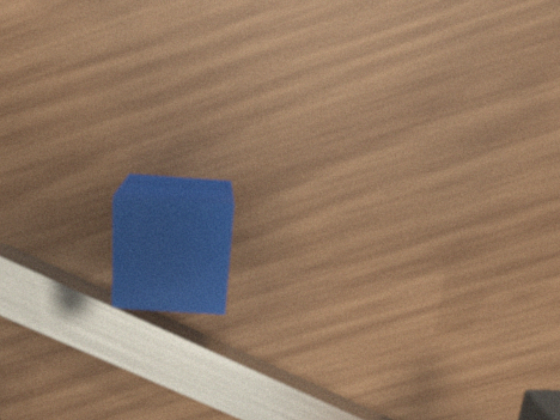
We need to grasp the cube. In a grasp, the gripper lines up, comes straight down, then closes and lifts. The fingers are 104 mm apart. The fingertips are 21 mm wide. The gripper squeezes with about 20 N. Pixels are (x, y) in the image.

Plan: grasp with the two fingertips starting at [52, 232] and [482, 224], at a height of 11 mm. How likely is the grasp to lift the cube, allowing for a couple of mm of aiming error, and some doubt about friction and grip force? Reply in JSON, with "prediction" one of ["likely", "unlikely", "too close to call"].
{"prediction": "likely"}
